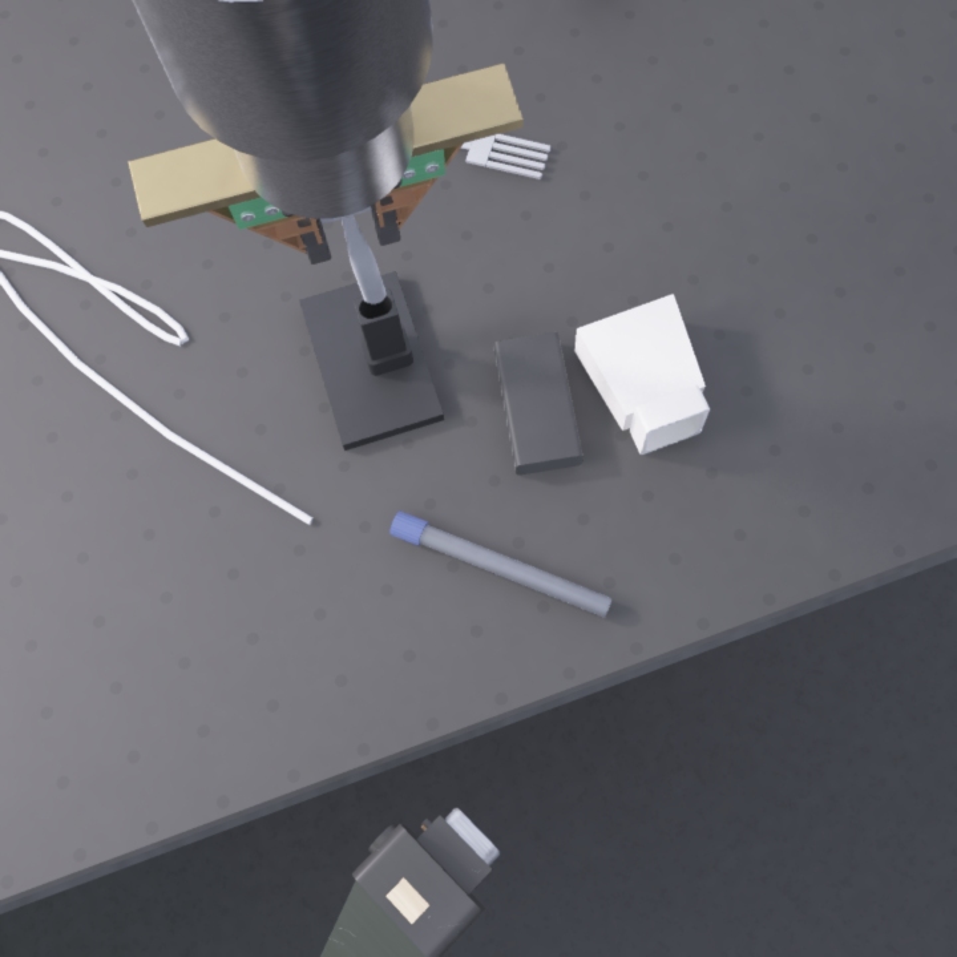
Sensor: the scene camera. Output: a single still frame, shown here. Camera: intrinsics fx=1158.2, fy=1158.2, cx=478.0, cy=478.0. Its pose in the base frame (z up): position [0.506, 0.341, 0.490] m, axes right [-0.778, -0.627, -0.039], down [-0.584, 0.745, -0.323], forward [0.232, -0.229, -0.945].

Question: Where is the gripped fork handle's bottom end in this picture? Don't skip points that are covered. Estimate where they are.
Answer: [376, 299]
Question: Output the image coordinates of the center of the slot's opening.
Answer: [375, 306]
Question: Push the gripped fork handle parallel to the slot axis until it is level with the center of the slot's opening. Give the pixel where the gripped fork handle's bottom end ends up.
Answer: [377, 302]
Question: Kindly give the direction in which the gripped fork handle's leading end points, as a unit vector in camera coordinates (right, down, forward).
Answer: [0.07, 0.29, 0.96]
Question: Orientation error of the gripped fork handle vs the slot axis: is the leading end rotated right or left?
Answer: Right
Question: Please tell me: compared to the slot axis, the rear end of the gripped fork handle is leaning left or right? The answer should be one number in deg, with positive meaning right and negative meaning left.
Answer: -2
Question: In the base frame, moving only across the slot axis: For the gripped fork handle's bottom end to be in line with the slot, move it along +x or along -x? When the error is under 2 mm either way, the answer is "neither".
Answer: neither
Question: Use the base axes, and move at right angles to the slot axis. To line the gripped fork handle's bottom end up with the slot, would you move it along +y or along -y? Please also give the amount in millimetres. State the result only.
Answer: 1.8 mm +y
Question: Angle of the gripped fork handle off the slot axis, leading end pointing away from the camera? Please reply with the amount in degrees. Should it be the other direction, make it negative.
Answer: 2
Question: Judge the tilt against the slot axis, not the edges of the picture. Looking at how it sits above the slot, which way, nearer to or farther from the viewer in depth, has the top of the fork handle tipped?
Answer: Toward the viewer
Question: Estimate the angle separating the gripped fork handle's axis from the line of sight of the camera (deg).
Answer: 27
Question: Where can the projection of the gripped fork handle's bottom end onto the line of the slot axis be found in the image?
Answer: [374, 303]
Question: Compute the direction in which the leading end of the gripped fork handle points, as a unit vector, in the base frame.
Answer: [0.00, -0.05, -1.00]
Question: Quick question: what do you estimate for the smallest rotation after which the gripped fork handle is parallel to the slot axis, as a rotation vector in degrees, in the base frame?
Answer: [3, 0, 0]
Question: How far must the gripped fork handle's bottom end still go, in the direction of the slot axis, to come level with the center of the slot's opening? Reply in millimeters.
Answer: 3.1 mm
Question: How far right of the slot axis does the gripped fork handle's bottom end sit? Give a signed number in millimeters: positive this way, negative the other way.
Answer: 1.1
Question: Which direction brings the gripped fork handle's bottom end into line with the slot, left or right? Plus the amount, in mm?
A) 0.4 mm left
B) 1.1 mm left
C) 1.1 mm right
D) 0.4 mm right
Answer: B
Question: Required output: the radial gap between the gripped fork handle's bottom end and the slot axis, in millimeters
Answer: 1.8
